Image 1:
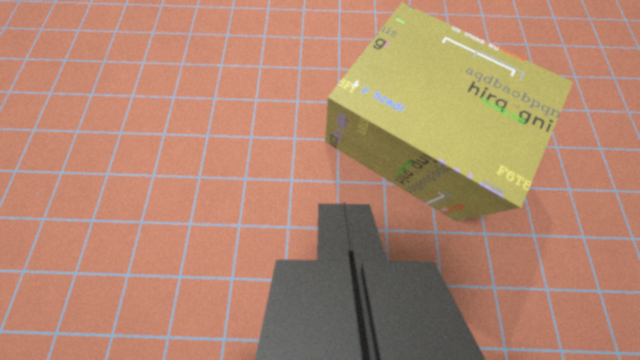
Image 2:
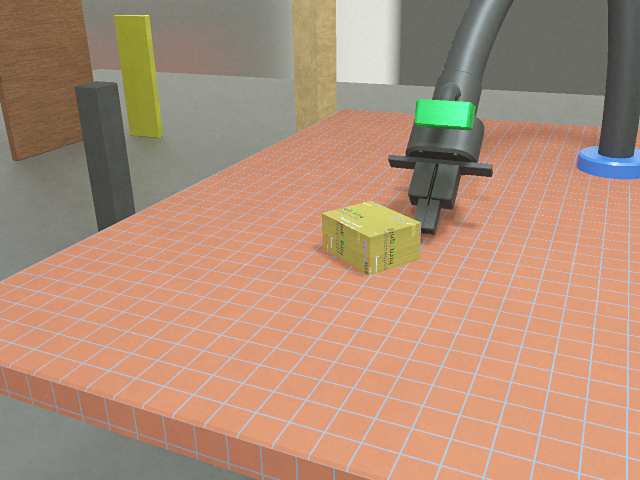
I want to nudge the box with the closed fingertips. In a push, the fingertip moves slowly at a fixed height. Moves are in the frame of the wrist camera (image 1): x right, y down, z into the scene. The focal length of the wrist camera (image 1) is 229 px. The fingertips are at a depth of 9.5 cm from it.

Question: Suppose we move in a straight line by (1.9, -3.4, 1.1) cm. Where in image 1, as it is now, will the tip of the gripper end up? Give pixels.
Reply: (381, 136)

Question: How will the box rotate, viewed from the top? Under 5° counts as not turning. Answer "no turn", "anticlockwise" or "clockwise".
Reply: clockwise
